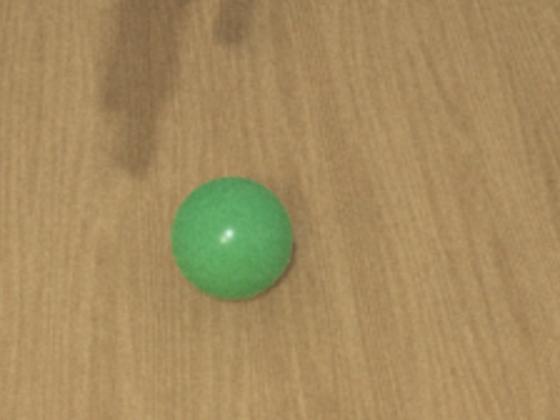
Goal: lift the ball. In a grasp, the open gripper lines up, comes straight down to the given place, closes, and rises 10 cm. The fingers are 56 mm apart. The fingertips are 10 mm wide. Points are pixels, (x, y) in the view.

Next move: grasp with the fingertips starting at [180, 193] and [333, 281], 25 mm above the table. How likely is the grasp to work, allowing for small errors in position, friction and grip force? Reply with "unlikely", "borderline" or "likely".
borderline
